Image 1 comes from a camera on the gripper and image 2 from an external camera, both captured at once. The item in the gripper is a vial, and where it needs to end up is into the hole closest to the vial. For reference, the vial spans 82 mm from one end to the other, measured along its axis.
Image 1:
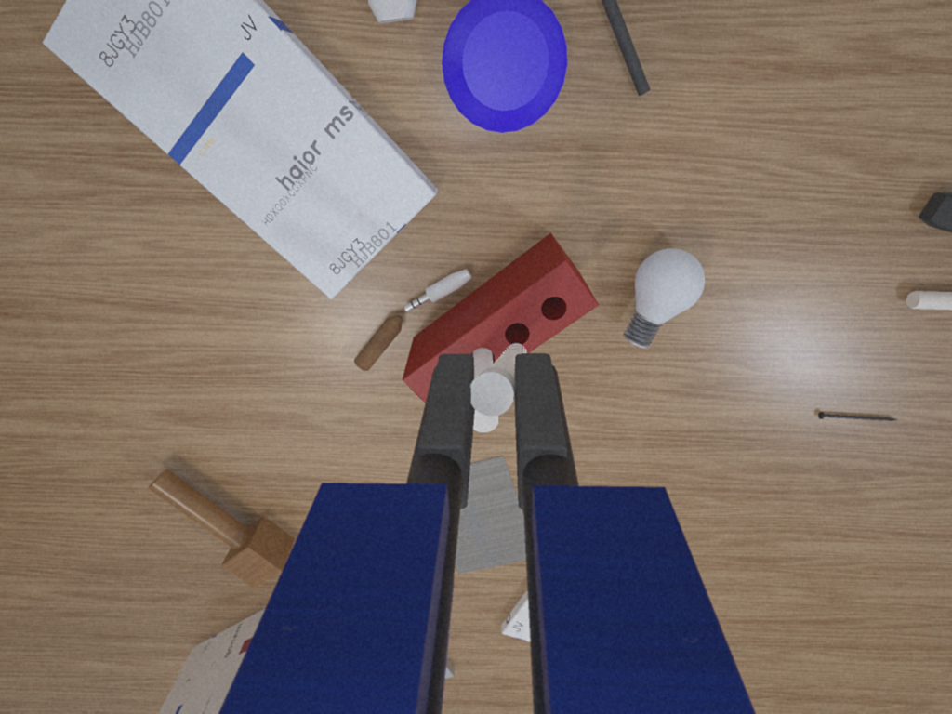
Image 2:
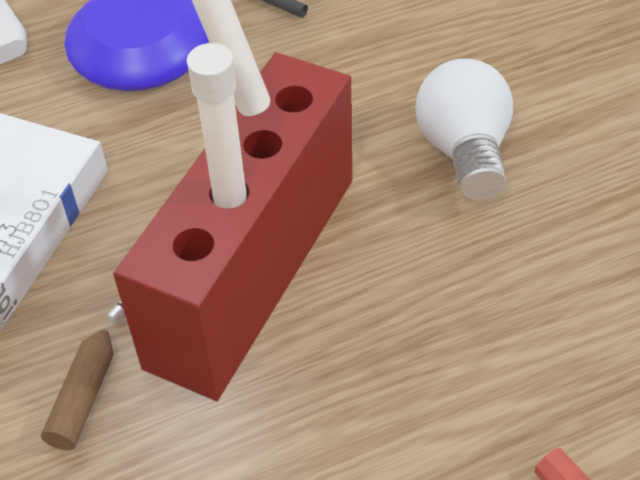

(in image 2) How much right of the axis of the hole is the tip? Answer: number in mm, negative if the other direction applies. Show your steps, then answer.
Tip at (255, 107), hole at (262, 144)
Gap along the axis ≈ 15.4 mm
Pushed straight in, it lands at (259, 149)
Its miss has a component of 3.3 px left
Scale that way ≈ 3.85 px/mm
Offset = 3.3 / 3.85 = 0.9 mm
Answer: -0.9

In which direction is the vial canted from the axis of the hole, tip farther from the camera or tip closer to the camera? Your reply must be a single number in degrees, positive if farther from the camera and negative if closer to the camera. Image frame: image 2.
-17

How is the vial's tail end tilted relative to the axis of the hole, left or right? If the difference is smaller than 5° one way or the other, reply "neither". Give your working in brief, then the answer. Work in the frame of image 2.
Tip at (255, 107)
20 mm back along its center line: (226, 37)
If it were straight, that would be at (249, 46)
The difference has a component of 21.4 px left
At about 4.24 px/mm, that's 21.4 / 4.24 = 5.0 mm
Its tail end leans asin(5.0 / 20) = 14° that way, so its tip points right
Answer: left

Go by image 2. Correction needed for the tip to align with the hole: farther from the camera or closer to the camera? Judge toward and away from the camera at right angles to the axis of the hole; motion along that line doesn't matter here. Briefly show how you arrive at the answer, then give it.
Image 2: tip at (255, 107), hole at (262, 144)
Image 1: tip at (516, 354), hole at (517, 334)
Let g be the gap along the axis, d the offset away from image 2's camera, and s the offset to the right in image 2
s ≈ -0.9 mm
In image 2 it looks 9.3 mm out along the axis: 0.68 g + 0.73 d = 9.3
In image 1 it looks 7.4 mm out along the axis: 0.42 g - 0.78 d + 0.46 s = 7.4
Solving: g = 15.5 mm, d = -1.7 mm
Answer: farther

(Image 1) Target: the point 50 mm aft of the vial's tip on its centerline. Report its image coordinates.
(504, 373)

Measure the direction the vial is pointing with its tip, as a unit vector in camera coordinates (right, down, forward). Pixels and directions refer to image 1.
[0.15, -0.12, 0.98]

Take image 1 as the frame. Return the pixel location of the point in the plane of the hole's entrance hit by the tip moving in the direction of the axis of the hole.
(513, 337)
